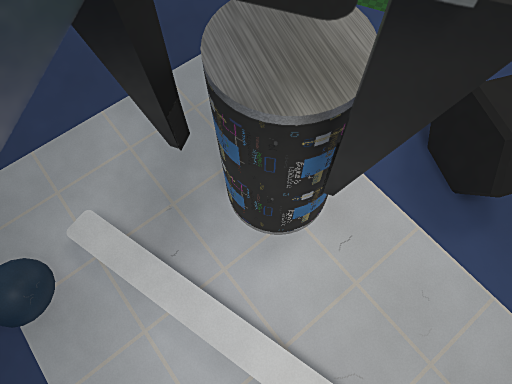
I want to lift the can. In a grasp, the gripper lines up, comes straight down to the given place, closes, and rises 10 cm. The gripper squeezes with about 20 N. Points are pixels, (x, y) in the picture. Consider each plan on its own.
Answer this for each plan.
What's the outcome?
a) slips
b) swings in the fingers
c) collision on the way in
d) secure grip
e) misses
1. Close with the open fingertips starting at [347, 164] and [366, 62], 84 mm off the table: a
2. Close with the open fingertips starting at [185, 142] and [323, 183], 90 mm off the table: a
